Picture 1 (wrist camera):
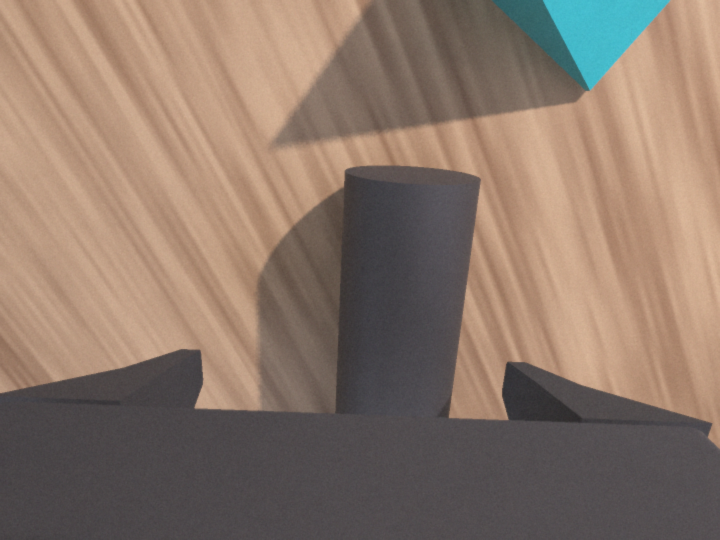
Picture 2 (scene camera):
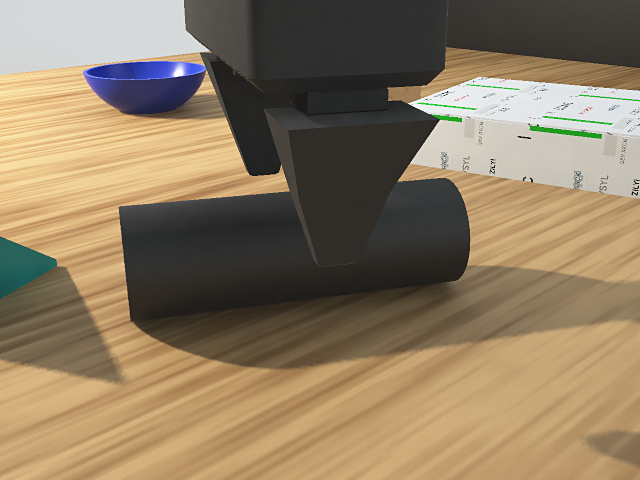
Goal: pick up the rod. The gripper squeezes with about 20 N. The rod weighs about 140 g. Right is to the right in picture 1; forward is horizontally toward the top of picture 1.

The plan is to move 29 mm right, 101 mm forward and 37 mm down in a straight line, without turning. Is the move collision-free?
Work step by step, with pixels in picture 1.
Path of the gripper's tip: (353, 371) to (447, 22)
Height above the table: 39 mm to 3 mm
After 93 mm, a finger hits the wedge at (584, 68).
Answer: No.
